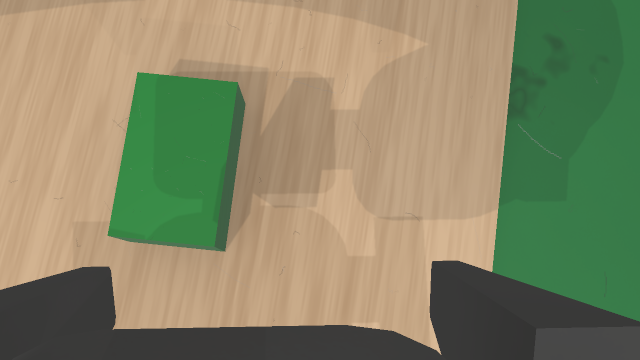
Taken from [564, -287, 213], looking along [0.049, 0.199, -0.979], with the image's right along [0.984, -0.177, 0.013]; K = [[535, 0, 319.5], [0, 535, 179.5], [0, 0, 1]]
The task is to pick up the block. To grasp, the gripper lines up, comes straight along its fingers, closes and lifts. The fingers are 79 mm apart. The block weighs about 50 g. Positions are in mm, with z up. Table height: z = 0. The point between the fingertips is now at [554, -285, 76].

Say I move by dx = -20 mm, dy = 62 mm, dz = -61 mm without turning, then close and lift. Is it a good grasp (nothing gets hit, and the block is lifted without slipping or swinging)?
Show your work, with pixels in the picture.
Open fingertips: [103, 138] and [310, 136]
Their height above the table: 15 mm
Way in: clear.
The fingers overlap it by 13 mm from their tips.
Width at the pads: 39 mm
Once gripped, the pads press on it head-on.
Weight: about 50 g
Center of mass: [182, 164]
The pads can hold that.
Answer: Yes

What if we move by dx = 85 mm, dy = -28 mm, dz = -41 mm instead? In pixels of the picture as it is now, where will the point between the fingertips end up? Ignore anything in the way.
[556, 331]

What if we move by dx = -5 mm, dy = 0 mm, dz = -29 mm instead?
[263, 294]

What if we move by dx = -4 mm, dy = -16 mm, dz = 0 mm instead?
[266, 359]

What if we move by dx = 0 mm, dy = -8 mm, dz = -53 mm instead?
[287, 313]
